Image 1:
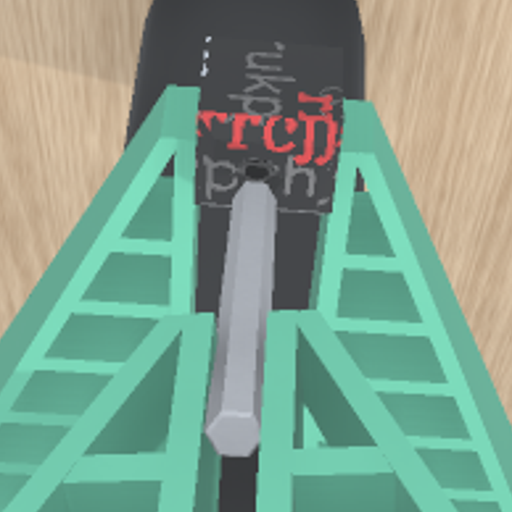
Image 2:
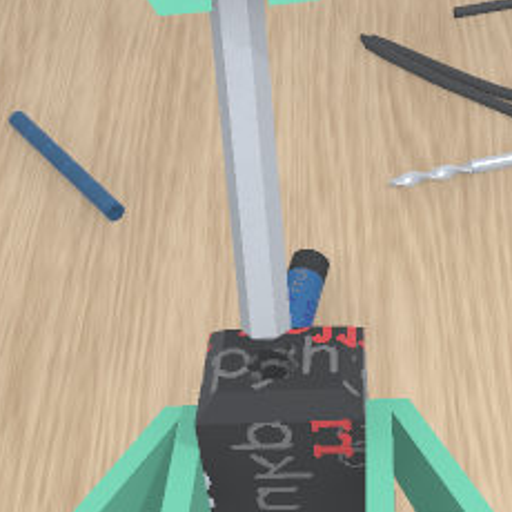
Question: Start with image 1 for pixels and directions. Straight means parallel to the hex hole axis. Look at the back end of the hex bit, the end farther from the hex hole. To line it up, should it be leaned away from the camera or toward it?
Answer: Away
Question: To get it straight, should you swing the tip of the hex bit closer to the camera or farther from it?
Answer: closer
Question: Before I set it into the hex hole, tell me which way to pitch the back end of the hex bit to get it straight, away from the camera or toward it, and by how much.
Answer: Away from the camera by 17.2°
